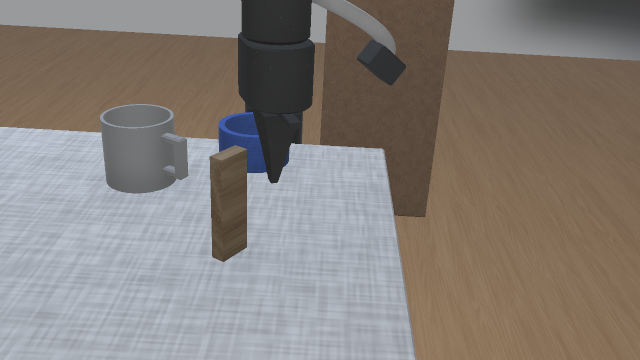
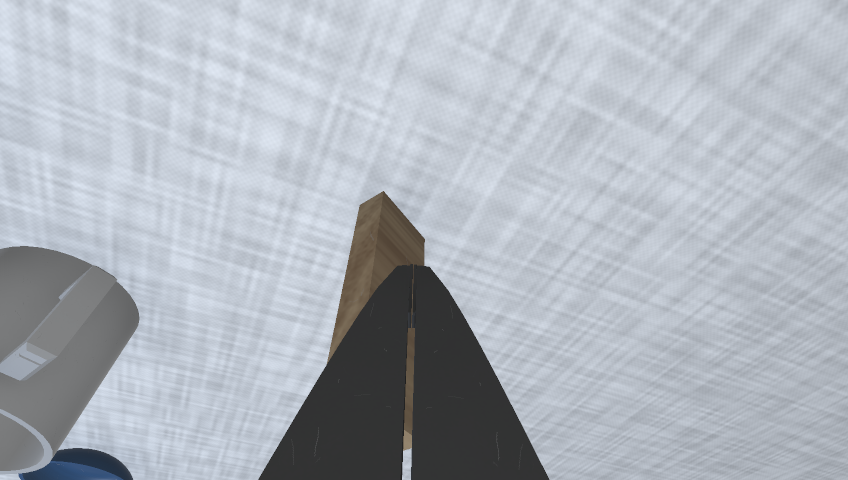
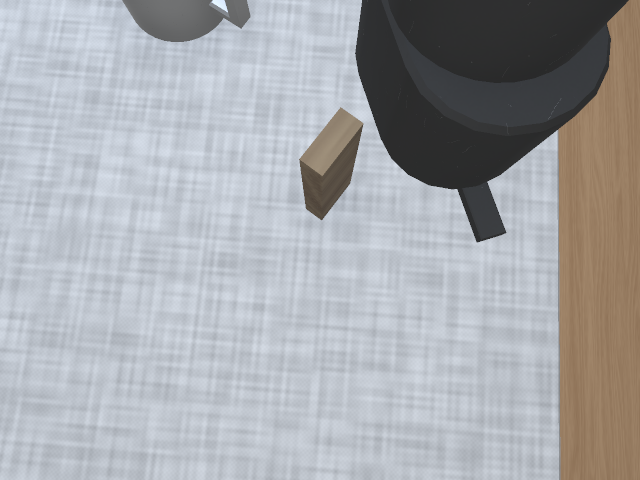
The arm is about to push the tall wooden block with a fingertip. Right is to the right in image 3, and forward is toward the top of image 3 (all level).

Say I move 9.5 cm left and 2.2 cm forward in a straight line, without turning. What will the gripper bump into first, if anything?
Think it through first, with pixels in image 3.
Path of the gripper's tip: (402, 158) to (236, 122)
Height above the table: 7.7 cm to 7.7 cm
After 1.6 cm, a finger hits the tall wooden block at (363, 123).
Answer: The tall wooden block
